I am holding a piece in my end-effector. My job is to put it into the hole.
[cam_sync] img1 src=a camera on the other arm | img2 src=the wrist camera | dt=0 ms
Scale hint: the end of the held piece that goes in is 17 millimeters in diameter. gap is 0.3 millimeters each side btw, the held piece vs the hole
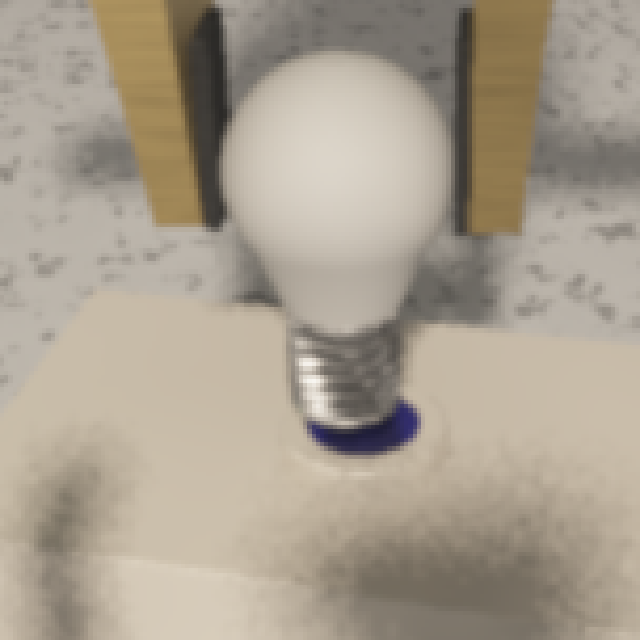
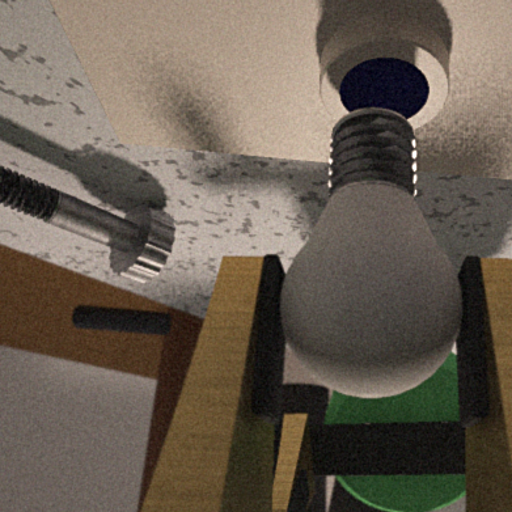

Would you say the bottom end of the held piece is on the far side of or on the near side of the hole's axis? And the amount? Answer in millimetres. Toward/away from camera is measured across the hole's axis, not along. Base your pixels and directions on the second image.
3.5 mm to the far side

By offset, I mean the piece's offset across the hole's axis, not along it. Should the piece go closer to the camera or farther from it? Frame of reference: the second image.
Closer

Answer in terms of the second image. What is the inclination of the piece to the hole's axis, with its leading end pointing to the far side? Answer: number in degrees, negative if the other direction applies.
0
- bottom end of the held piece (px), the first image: [346, 396]
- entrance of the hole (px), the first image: [363, 422]
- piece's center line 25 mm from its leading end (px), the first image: [341, 247]
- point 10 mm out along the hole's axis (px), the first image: [362, 367]
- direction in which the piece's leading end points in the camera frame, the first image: [0.03, 0.81, 0.59]
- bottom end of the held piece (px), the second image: [372, 135]
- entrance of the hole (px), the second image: [384, 93]
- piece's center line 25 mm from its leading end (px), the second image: [371, 248]
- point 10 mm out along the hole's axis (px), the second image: [384, 135]
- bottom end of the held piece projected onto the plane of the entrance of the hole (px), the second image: [373, 106]
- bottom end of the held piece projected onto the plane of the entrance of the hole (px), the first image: [347, 435]
